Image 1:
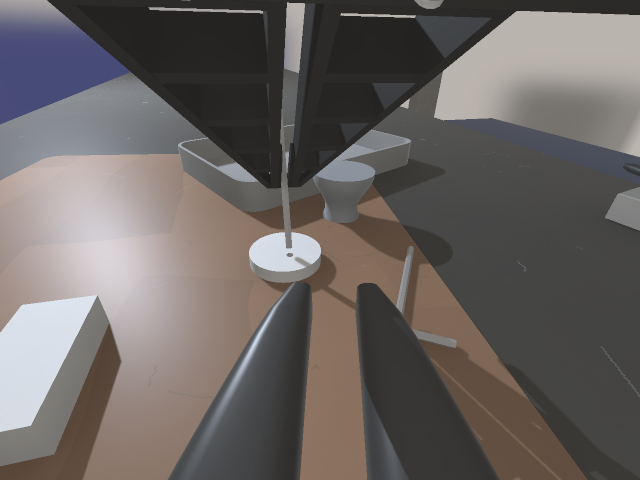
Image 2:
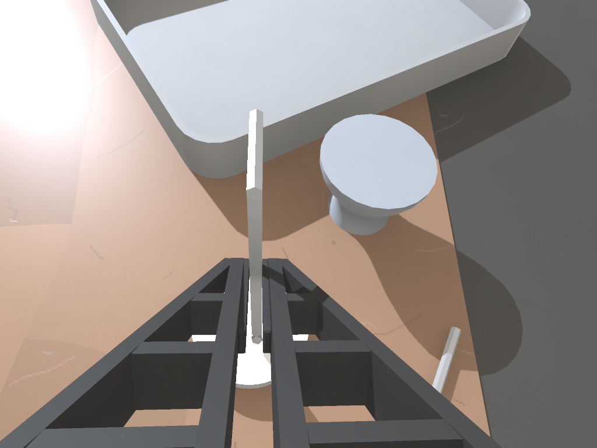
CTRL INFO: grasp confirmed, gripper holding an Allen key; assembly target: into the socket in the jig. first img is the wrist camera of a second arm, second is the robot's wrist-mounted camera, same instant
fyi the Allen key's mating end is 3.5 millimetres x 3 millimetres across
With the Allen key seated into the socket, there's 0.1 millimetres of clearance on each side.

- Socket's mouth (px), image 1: (290, 254)
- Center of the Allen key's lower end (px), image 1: (289, 247)
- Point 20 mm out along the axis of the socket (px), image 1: (288, 219)
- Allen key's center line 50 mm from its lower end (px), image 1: (281, 144)
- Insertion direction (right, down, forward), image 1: [-0.02, 0.85, 0.52]
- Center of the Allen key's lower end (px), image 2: (256, 331)
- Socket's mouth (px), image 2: (257, 338)
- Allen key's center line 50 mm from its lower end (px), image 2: (255, 230)
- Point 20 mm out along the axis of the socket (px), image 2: (258, 318)
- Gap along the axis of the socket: 3.8 mm
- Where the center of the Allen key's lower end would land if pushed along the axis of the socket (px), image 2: (256, 335)
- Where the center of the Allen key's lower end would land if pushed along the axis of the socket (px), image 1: (289, 253)
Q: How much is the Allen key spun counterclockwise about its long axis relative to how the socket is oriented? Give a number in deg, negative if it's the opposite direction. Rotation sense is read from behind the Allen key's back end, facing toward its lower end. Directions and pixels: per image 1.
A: -14.2
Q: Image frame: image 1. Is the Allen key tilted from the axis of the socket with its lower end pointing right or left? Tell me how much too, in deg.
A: Right, 2.2°
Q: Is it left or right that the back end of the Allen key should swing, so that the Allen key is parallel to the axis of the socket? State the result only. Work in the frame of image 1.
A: Right
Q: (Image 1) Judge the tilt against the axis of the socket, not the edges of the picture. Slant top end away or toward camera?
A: toward
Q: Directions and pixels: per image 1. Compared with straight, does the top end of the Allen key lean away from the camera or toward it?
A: away
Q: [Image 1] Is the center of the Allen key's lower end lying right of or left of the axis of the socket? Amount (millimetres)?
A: Left, 0.3 mm
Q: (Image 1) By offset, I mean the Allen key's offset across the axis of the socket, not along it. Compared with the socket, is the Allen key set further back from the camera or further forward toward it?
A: Further back
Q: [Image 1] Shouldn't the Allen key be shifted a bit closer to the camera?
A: Yes
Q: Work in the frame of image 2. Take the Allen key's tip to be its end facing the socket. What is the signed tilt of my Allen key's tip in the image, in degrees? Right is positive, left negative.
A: 1.9°
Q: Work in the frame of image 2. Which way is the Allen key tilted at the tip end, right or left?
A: Right
